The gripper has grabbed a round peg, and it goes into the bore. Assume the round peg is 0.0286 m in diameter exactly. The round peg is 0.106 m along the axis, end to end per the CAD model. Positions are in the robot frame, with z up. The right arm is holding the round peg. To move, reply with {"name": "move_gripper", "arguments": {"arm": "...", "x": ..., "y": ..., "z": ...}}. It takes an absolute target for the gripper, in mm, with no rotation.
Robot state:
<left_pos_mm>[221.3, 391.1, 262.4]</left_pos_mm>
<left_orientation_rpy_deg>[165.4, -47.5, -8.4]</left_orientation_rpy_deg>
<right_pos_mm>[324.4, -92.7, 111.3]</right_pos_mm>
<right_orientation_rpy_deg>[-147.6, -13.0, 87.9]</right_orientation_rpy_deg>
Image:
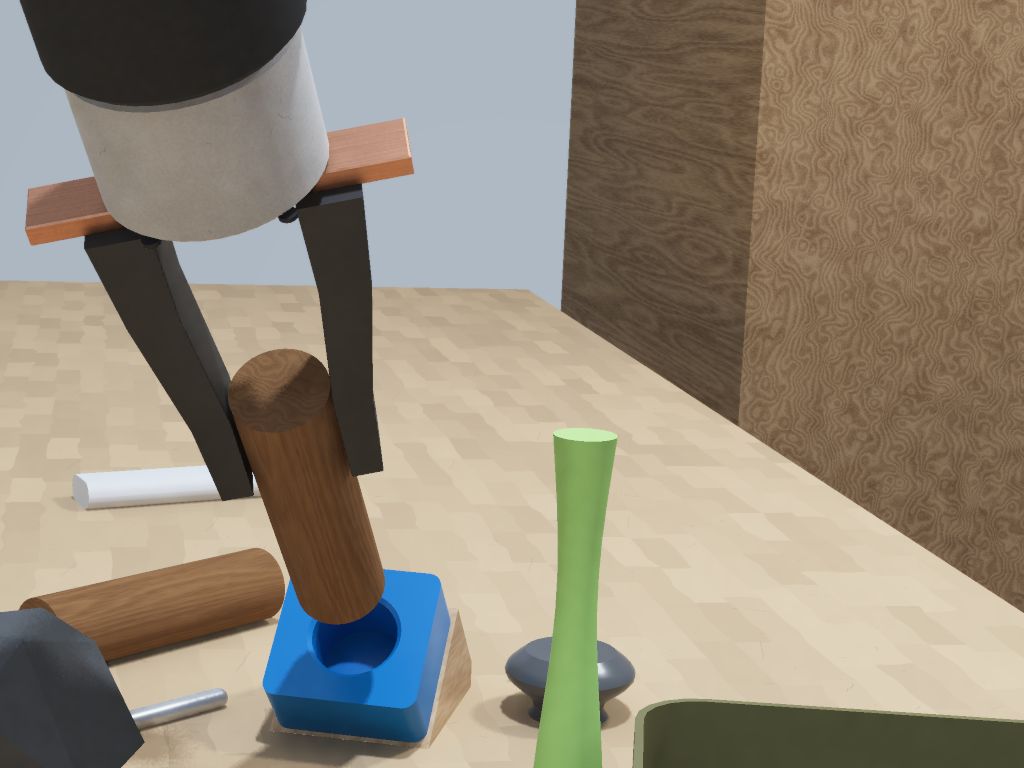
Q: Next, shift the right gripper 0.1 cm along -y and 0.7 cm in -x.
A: {"name": "move_gripper", "arguments": {"arm": "right", "x": 317.4, "y": -93.7, "z": 111.3}}
